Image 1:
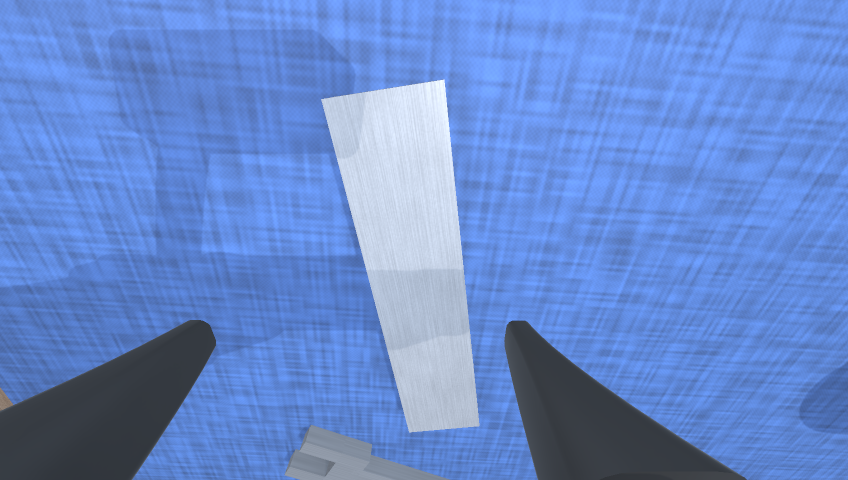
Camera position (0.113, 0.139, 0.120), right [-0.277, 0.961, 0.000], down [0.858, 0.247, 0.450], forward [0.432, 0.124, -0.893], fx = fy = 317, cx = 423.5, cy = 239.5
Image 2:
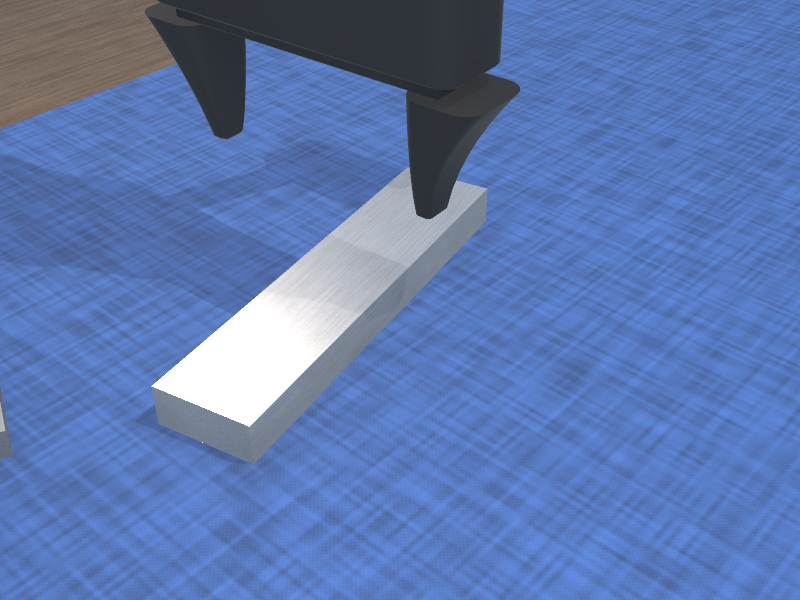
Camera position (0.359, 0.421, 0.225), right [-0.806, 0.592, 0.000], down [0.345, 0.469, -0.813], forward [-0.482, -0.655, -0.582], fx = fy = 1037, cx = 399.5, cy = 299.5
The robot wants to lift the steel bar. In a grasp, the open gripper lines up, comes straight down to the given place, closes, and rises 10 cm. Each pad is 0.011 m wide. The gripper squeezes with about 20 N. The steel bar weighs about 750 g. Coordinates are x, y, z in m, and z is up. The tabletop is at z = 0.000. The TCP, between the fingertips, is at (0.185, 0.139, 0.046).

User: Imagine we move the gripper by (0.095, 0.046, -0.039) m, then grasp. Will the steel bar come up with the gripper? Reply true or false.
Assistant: false

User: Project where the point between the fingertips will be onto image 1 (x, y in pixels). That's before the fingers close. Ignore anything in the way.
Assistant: (419, 422)

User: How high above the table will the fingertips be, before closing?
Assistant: 0.006 m
